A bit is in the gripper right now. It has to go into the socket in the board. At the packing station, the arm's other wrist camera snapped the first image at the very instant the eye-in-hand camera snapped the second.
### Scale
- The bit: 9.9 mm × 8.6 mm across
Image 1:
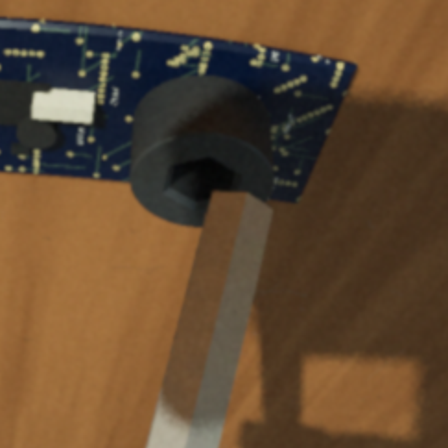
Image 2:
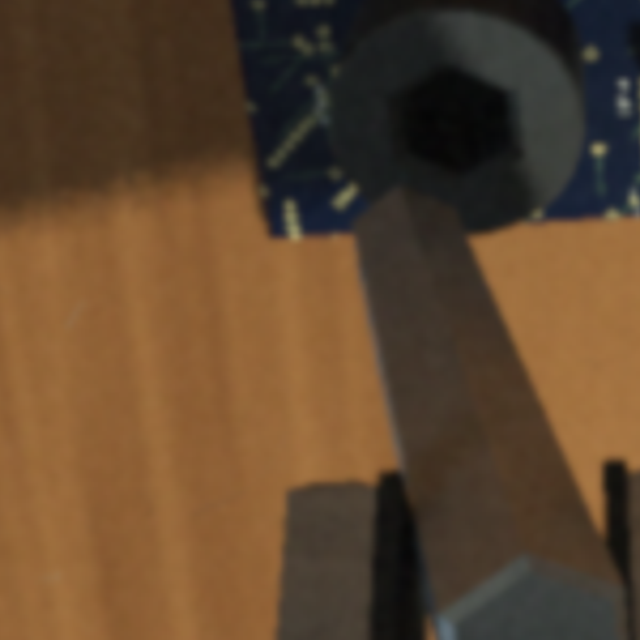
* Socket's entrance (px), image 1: [202, 184]
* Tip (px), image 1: [240, 204]
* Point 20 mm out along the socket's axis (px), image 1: [202, 292]
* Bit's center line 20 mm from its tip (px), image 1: [209, 334]
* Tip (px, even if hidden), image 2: [406, 241]
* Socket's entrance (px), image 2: [455, 126]
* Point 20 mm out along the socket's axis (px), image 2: [439, 241]
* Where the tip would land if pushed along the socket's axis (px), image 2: [414, 194]
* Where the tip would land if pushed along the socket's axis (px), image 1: [238, 161]

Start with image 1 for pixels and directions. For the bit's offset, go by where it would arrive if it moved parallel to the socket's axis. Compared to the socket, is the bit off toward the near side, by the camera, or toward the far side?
Toward the near side, 5 mm.

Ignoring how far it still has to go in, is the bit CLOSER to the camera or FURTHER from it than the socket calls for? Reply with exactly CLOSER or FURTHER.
CLOSER

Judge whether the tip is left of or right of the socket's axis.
Right

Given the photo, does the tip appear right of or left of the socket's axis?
Right

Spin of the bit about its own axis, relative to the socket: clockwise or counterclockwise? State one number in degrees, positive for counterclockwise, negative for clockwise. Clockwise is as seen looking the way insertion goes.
0.0

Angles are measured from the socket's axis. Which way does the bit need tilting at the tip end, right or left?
Left

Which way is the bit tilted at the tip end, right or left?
Right

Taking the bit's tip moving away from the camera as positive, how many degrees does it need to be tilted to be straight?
11.1°

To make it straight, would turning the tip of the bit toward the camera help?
No

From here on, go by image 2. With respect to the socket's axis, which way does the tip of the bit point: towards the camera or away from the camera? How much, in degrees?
15.8° away
